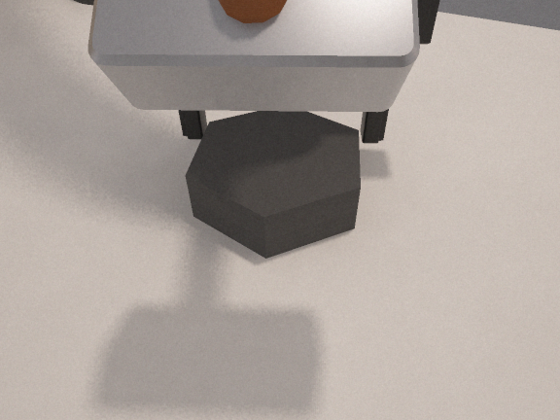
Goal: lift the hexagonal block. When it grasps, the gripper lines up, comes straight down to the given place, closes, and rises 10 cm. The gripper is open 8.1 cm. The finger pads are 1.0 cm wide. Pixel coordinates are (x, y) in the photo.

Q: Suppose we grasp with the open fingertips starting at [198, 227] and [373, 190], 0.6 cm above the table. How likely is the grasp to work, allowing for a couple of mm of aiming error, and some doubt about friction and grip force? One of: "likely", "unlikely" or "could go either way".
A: could go either way
